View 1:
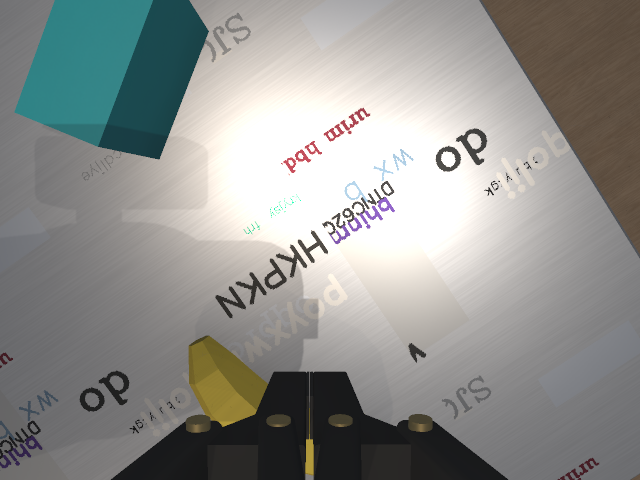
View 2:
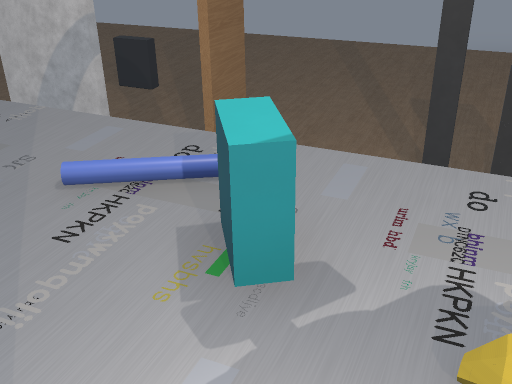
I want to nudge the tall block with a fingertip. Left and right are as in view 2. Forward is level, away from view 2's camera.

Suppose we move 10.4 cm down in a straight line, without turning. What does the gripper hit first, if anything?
Nothing
